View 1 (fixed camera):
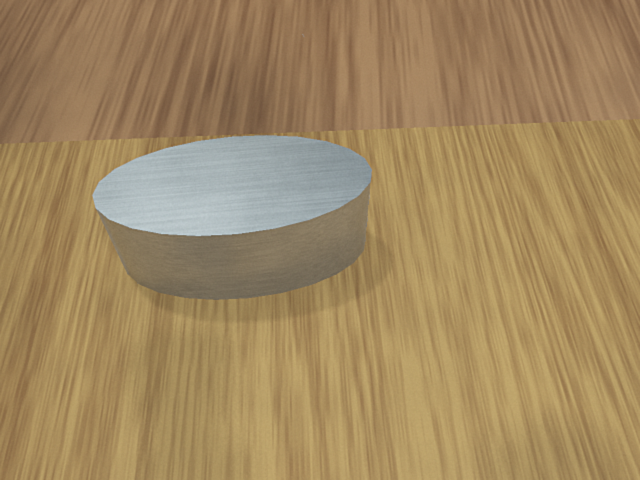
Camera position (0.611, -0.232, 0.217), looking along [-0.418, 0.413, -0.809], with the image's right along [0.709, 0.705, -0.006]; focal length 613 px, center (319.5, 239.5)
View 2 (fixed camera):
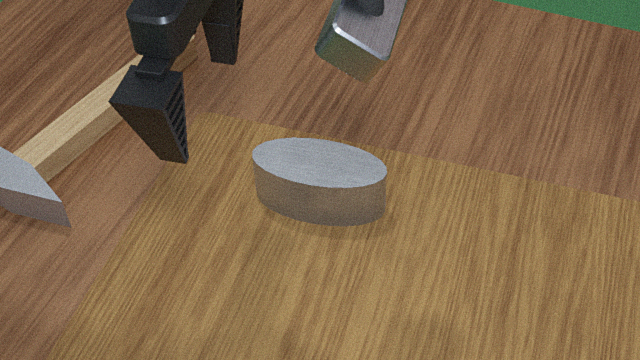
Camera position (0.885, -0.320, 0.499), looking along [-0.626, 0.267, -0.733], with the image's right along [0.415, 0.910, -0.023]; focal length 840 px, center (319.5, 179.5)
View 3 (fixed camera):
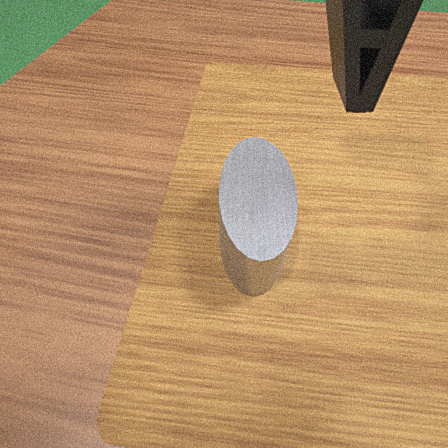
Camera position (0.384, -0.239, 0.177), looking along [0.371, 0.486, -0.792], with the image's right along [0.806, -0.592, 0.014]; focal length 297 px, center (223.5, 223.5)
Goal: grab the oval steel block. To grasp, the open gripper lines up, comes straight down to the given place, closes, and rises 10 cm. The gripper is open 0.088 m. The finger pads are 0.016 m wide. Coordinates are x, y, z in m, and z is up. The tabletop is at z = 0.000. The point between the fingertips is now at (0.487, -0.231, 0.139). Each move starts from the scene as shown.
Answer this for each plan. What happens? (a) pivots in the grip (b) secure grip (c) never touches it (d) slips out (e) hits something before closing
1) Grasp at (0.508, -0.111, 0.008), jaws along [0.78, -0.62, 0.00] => d
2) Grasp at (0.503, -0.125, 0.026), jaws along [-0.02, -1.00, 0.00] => e
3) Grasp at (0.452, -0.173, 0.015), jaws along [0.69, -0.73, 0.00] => d
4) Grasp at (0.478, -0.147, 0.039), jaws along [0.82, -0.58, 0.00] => b
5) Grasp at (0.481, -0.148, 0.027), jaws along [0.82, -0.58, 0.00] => b
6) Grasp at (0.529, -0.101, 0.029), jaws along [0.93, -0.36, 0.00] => c
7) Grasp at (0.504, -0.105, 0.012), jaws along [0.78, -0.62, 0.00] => d
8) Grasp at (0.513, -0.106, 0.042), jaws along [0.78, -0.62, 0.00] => d
